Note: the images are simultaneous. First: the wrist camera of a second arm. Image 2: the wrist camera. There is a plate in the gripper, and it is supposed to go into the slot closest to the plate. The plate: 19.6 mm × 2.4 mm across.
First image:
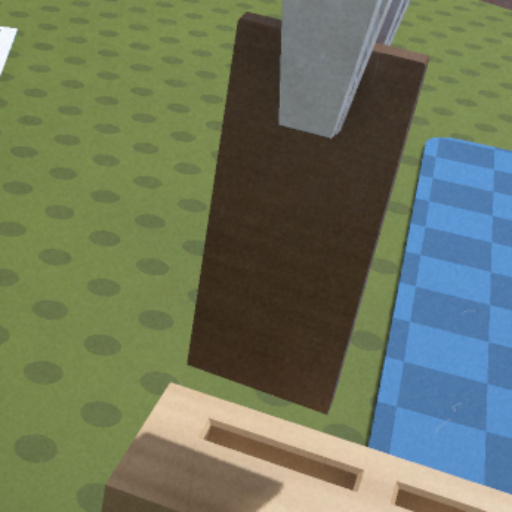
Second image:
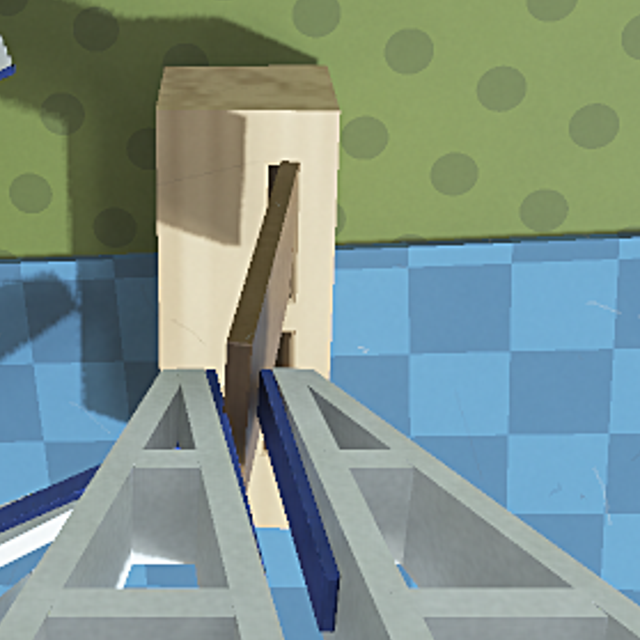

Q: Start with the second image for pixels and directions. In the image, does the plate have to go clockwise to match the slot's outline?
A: No.

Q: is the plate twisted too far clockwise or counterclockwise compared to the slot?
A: clockwise

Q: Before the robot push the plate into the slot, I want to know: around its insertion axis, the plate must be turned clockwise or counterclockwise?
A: Counterclockwise

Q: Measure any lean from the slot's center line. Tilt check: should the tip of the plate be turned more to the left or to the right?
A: left

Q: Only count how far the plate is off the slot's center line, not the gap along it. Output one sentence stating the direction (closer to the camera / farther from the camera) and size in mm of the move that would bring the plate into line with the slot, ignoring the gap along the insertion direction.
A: Move it 5.1 mm farther from the camera.

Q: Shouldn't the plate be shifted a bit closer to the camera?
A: No

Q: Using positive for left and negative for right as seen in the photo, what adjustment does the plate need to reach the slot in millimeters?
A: +0.8 mm

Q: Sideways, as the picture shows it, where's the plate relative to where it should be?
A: Too far right
